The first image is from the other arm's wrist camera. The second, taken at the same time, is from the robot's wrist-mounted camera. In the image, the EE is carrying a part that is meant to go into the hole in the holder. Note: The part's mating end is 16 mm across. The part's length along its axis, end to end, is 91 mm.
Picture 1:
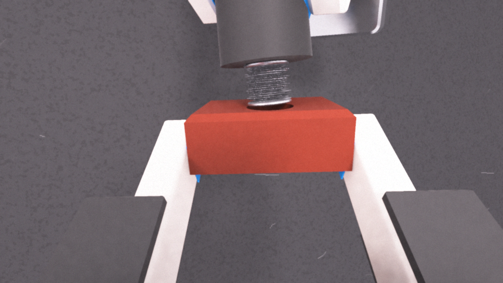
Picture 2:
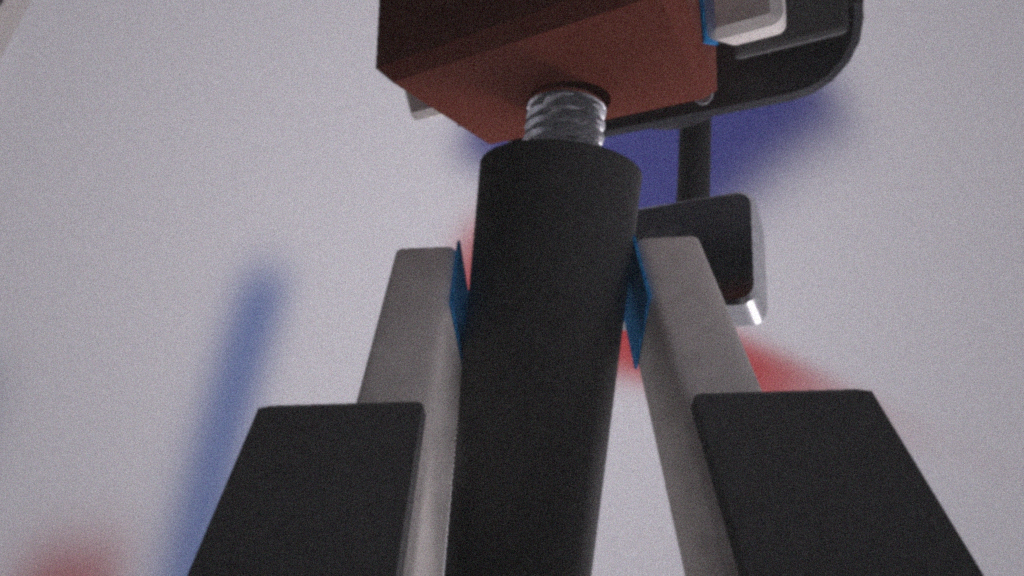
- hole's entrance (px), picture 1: [269, 106]
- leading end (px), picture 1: [269, 103]
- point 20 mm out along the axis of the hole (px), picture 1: [268, 46]
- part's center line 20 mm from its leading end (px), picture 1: [264, 44]
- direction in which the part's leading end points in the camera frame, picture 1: [0.10, 0.97, 0.22]
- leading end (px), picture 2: [566, 106]
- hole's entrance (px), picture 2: [567, 102]
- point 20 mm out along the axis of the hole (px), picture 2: [566, 201]
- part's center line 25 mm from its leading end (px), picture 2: [553, 229]
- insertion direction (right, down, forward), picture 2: [0.02, -0.99, 0.11]
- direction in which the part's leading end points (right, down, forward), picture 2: [0.11, -0.98, 0.14]
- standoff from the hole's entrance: 0.9 mm
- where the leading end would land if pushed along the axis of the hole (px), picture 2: [566, 102]
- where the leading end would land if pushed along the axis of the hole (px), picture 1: [269, 106]

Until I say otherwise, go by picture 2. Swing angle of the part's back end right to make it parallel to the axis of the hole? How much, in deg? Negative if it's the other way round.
5.2

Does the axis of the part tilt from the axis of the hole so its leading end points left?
no

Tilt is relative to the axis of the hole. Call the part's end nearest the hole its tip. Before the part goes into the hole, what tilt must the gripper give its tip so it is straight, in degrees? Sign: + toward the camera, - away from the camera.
+2.3°

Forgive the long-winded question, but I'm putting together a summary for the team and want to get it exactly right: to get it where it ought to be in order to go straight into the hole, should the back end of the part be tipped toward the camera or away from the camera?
Away

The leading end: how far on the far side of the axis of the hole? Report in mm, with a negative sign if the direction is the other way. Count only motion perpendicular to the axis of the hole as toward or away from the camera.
-0.1

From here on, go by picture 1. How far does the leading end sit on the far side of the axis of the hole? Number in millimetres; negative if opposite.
0.2

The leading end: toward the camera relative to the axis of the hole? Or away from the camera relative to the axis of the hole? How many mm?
0.2 mm away
